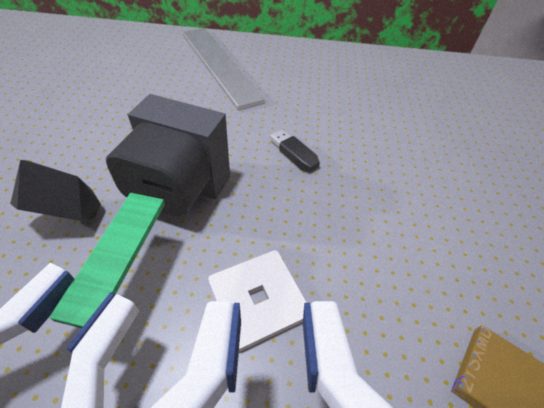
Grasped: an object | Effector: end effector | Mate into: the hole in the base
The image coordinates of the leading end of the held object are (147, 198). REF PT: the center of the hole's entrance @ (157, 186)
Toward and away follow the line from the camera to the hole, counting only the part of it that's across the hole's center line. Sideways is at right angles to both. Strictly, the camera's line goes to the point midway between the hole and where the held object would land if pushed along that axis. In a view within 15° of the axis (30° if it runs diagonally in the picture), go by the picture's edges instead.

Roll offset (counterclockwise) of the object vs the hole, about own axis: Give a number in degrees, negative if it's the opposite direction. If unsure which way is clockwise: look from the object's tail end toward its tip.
0.0
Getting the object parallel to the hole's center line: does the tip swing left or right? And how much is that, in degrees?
right, 6.3°
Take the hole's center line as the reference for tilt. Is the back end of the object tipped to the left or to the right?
right
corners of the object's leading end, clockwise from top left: (130, 192), (163, 199), (164, 204), (132, 197)
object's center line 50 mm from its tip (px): (94, 288)
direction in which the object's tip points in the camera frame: [0.21, -0.75, 0.62]
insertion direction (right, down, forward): [0.34, -0.72, 0.61]
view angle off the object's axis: 58.5°
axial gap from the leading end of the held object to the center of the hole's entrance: 9.1 mm
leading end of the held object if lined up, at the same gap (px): (147, 198)
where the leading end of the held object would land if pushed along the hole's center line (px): (157, 186)
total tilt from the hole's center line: 7.6°
